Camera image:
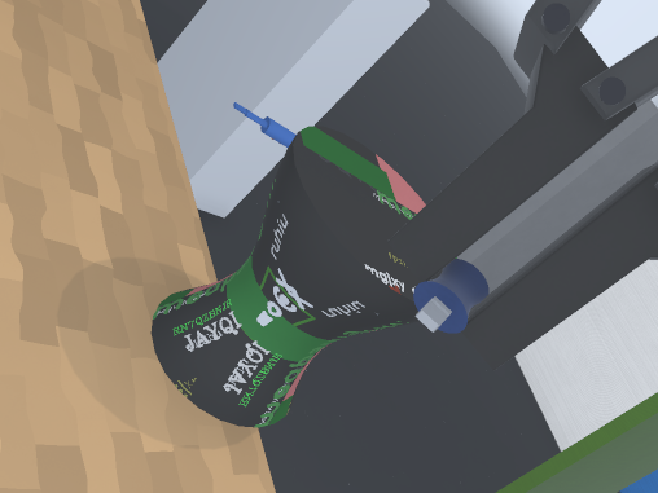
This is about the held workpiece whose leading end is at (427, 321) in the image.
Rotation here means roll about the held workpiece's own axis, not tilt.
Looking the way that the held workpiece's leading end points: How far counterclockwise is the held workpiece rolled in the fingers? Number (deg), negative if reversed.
-8
